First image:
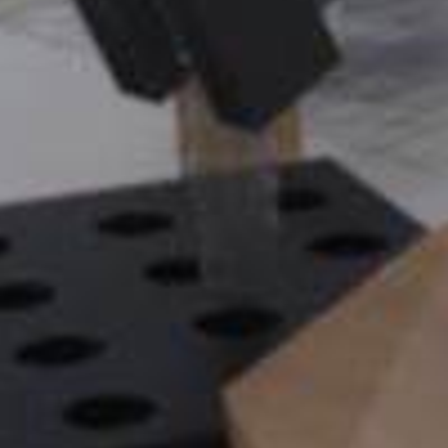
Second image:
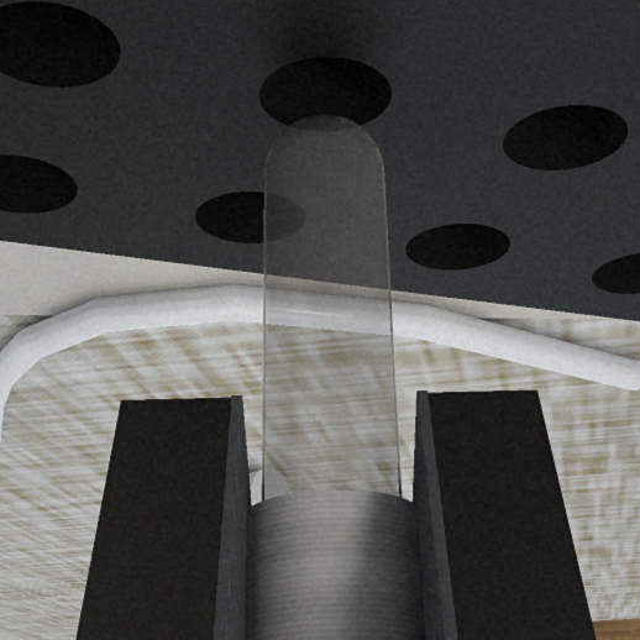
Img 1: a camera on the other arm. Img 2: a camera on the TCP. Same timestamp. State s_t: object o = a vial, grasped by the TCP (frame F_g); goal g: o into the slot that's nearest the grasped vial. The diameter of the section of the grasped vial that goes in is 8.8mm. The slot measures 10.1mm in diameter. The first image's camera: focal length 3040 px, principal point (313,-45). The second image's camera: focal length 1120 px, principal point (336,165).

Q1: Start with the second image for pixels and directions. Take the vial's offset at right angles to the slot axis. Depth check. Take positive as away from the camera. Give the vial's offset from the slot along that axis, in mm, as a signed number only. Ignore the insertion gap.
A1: +0.7
